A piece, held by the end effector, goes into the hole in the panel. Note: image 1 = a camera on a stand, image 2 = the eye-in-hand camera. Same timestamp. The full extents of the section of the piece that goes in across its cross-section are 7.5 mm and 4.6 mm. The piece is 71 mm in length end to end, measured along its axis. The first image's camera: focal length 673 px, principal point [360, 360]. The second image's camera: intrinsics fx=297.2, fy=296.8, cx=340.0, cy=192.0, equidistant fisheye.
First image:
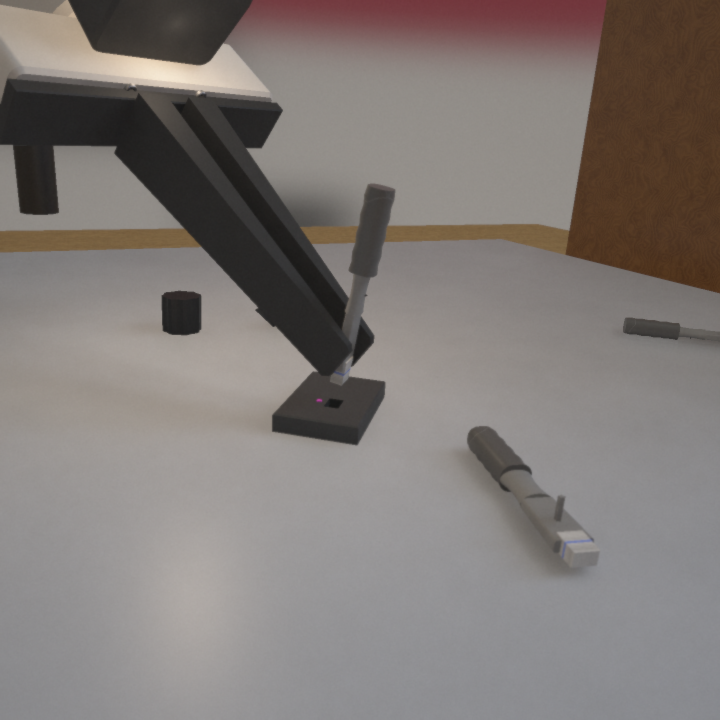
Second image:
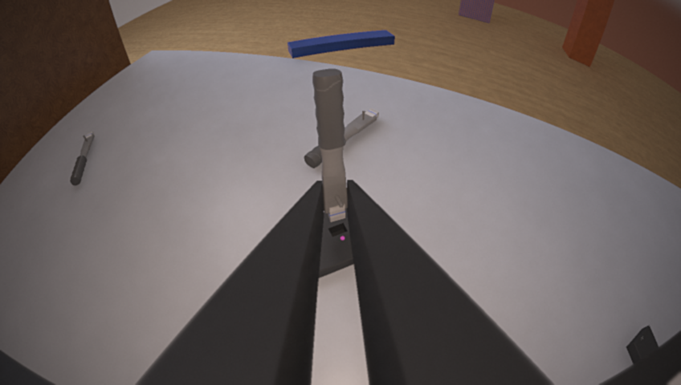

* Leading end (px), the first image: [339, 380]
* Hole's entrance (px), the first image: [333, 403]
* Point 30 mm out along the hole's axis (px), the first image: [338, 325]
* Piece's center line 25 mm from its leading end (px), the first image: [352, 317]
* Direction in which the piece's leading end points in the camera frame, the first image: [-0.21, 0.90, 0.39]
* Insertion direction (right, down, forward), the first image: [-0.06, 0.94, 0.32]
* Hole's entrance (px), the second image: [337, 229]
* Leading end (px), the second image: [336, 216]
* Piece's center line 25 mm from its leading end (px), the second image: [333, 176]
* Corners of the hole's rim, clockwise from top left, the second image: [328, 228], [343, 222], [347, 231], [332, 237]
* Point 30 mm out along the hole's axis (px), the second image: [336, 191]
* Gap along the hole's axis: 9.4 mm
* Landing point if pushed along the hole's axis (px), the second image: [336, 227]
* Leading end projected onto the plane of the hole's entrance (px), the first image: [337, 404]
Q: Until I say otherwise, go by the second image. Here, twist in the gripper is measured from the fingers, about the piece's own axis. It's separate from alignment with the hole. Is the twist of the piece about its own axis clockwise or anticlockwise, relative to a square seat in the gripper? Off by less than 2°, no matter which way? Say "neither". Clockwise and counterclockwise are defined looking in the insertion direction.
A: Anticlockwise
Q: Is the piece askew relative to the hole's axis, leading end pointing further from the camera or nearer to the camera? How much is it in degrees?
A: 9° nearer
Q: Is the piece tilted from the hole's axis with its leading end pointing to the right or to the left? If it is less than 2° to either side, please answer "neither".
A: neither
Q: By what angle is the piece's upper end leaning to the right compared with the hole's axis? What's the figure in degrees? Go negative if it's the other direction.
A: -1
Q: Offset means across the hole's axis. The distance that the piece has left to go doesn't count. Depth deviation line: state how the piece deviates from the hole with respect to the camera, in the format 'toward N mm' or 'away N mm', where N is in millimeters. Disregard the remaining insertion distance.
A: away 1.4 mm
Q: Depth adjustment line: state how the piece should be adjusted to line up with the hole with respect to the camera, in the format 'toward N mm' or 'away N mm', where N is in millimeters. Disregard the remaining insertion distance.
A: toward 1.4 mm
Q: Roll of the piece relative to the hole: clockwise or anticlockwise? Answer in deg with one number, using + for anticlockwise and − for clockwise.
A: -4
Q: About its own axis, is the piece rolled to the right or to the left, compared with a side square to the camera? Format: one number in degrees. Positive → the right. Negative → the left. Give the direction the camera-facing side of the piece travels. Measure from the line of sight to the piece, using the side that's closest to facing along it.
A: 17
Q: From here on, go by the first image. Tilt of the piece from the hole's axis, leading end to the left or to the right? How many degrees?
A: 8° left
